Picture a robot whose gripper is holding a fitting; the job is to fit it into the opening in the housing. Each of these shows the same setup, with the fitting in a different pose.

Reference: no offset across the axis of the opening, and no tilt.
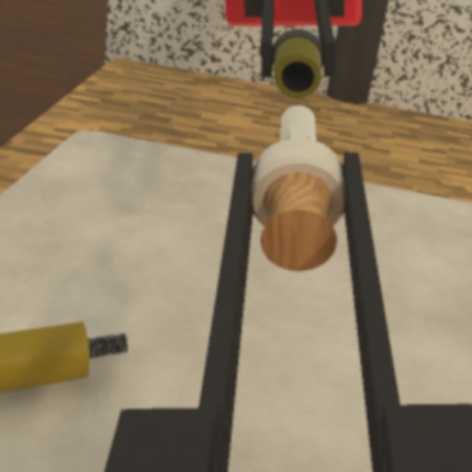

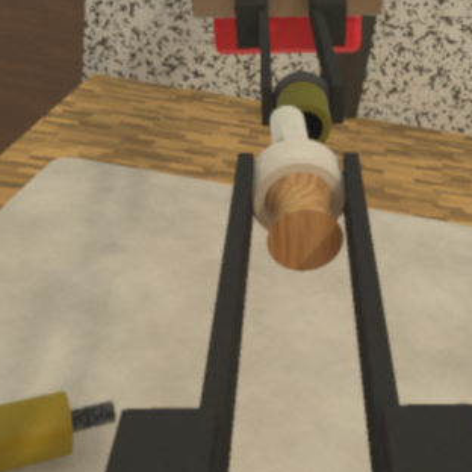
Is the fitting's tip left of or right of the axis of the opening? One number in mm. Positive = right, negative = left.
-6
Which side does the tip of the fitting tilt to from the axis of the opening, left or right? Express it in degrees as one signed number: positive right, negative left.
-3
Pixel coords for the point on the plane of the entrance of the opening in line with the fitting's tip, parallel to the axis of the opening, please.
(286,117)

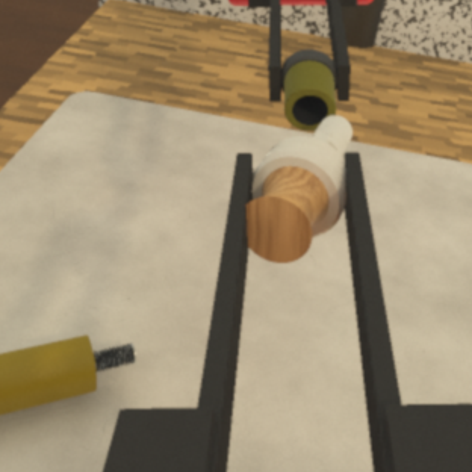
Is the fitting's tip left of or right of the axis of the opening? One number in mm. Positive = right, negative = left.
8
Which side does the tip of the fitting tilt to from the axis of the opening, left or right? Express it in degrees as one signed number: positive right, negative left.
15
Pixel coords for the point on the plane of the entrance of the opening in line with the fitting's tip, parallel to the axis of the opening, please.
(334,110)

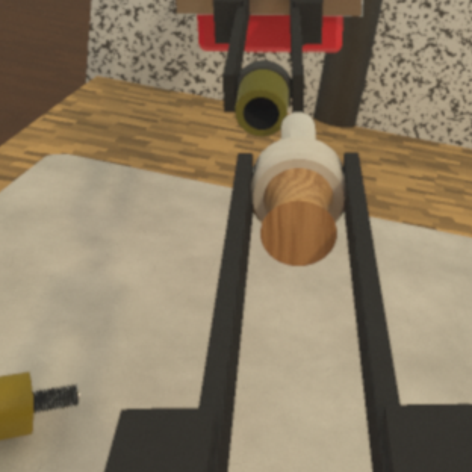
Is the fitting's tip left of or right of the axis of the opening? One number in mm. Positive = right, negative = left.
12
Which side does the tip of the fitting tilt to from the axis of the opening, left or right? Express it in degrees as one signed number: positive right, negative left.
0
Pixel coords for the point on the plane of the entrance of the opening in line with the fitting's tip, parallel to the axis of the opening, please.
(298,115)

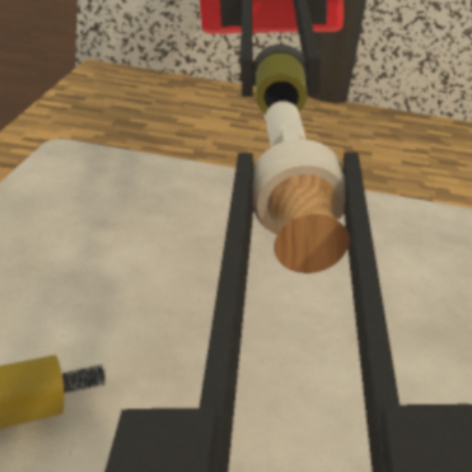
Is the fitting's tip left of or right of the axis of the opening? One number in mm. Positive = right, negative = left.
0
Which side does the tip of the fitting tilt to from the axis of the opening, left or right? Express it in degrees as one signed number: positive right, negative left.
-5
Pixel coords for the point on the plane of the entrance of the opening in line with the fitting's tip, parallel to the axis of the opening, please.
(281,92)

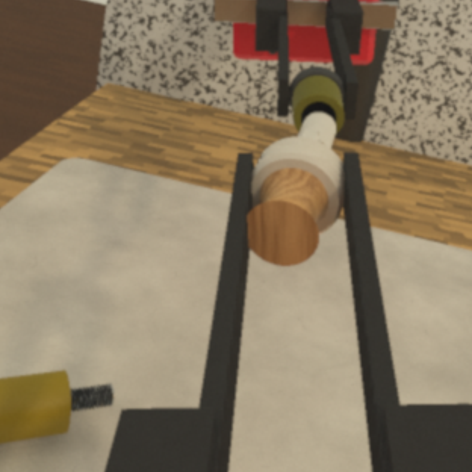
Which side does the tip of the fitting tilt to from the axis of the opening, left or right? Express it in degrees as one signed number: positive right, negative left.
10
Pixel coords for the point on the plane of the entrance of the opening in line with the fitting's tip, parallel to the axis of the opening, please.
(318,111)

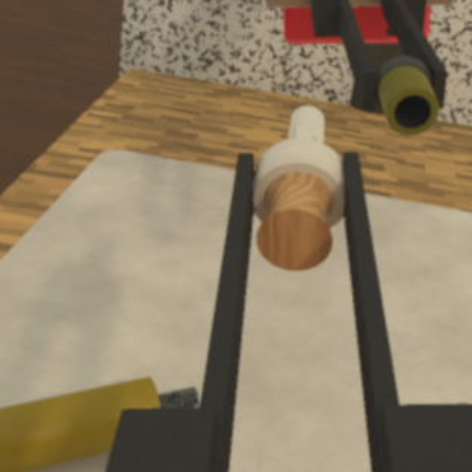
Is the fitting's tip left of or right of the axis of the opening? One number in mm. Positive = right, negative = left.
-33
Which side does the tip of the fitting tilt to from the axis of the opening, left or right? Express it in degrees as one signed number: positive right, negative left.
5
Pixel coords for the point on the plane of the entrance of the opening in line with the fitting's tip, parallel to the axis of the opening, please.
(307,116)

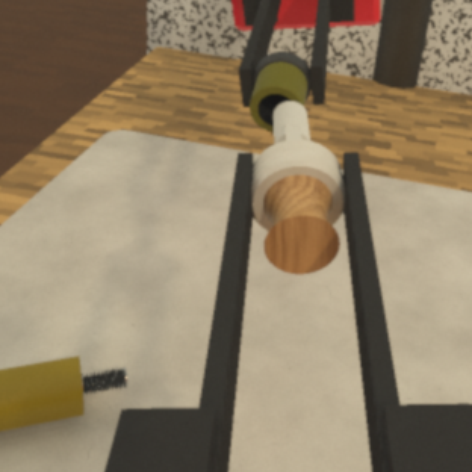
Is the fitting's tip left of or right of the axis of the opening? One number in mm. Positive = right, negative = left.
5
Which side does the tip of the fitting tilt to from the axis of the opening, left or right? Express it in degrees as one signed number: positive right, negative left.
-8
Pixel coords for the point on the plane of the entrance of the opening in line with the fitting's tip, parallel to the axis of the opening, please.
(291,109)
